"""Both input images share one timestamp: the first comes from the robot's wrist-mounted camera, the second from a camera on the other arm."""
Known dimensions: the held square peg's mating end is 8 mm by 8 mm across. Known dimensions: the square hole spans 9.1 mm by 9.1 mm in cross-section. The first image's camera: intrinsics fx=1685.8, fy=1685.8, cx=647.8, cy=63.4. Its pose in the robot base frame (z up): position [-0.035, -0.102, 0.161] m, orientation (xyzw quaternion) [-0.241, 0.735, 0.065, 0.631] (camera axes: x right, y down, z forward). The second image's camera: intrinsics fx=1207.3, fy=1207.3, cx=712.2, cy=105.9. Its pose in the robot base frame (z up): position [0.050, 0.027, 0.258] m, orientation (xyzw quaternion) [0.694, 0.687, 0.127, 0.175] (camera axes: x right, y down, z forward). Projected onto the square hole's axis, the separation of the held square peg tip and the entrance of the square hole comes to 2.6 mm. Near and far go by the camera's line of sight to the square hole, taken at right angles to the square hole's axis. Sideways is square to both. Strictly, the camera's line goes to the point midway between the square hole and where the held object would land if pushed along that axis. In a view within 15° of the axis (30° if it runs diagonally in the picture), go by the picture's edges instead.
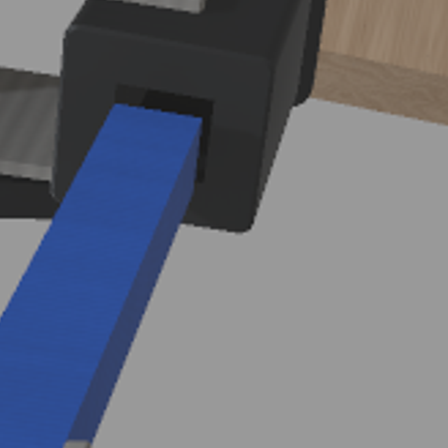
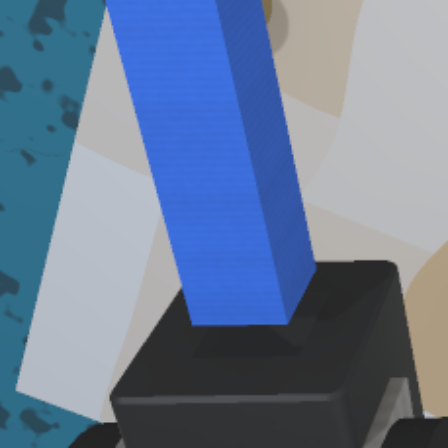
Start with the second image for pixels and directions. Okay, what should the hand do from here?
It's lined up and straight, so guide it straight in.
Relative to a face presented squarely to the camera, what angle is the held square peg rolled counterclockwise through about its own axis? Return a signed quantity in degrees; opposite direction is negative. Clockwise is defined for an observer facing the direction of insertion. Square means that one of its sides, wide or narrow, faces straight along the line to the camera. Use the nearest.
-25.9
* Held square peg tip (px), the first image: [155, 146]
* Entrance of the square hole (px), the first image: [160, 133]
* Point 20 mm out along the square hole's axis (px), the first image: [108, 243]
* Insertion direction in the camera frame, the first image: [-0.04, -0.43, 0.90]
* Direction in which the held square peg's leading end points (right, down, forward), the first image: [-0.04, -0.43, 0.90]
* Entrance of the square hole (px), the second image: [262, 323]
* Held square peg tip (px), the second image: [256, 298]
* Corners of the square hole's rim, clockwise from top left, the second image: [230, 293], [329, 291], [298, 356], [190, 357]
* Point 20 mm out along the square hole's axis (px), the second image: [213, 121]
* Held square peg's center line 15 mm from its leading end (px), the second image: [221, 147]
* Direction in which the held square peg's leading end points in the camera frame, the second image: [0.02, 0.89, 0.46]
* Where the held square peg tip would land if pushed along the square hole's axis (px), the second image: [263, 322]
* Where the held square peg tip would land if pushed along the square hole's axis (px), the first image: [161, 133]
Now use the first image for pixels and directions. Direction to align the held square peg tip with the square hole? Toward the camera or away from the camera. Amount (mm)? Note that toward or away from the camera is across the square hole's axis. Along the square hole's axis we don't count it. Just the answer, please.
0.0 mm
